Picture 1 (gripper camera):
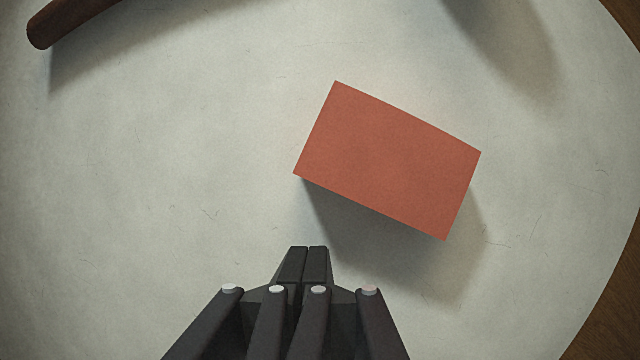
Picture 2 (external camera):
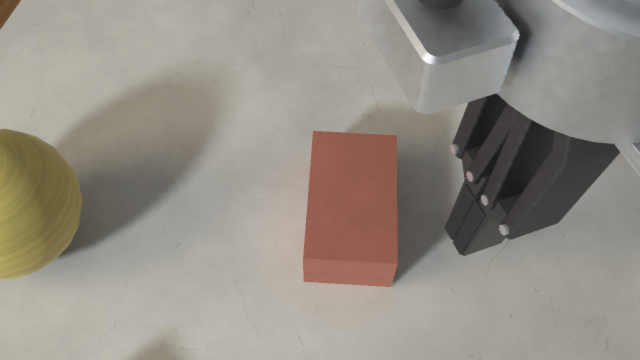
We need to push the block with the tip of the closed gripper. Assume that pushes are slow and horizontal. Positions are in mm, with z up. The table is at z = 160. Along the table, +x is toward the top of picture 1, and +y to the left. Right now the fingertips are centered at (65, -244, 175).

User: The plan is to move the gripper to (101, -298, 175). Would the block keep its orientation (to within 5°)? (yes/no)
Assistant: no

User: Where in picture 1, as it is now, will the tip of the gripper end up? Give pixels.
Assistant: (425, 193)

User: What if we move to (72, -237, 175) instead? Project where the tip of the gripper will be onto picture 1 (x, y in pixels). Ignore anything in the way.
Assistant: (293, 254)
